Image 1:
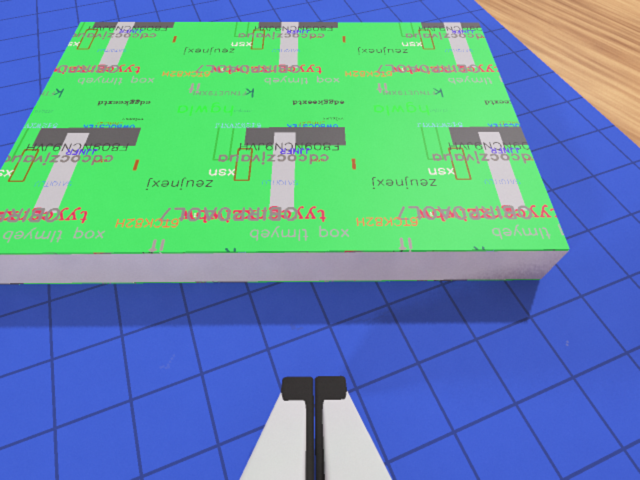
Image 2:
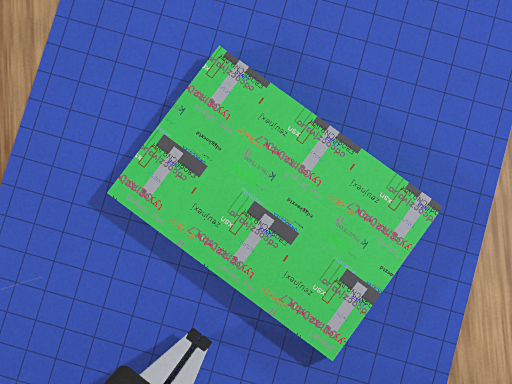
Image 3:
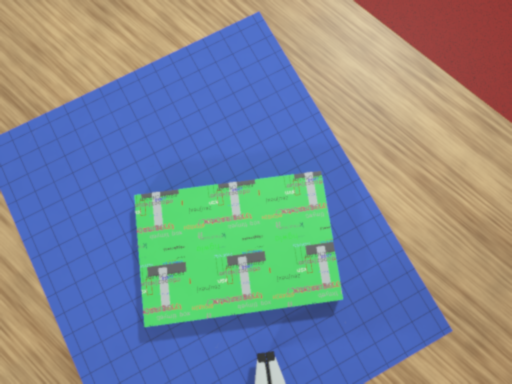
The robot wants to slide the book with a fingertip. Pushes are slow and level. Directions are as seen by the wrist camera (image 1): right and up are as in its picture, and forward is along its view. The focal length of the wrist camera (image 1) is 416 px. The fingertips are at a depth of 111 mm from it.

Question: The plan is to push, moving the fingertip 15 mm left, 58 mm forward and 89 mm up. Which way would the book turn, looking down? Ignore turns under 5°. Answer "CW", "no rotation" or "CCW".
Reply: no rotation

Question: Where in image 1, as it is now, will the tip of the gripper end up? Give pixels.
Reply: [278, 125]

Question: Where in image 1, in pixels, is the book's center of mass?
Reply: [277, 132]

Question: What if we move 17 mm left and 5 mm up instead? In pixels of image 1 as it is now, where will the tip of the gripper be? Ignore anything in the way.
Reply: [250, 382]

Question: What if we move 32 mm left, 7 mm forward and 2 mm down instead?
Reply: [203, 398]
